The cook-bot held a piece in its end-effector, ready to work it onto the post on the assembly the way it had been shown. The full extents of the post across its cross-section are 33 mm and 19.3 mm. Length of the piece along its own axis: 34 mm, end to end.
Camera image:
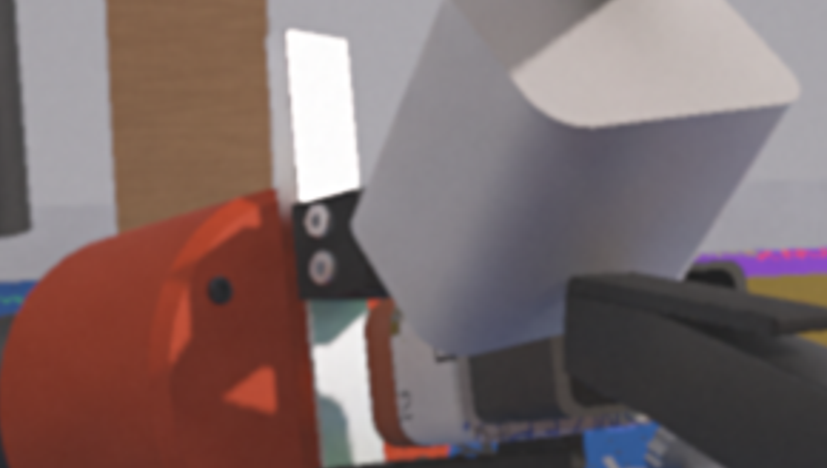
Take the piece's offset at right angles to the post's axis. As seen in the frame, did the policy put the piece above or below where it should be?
Above
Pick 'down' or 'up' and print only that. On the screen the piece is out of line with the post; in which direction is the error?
up
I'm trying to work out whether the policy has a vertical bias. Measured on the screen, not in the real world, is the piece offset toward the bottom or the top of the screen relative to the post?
Top
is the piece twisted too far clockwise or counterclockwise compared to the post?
counterclockwise
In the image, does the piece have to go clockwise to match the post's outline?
Yes.
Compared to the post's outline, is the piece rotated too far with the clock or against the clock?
against
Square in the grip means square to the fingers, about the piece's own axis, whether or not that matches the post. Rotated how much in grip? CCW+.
+9°
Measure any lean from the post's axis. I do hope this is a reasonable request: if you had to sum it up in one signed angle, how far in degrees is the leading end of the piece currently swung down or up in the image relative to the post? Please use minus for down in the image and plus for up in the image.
-33°
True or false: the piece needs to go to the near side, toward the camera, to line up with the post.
False
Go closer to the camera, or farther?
Farther.
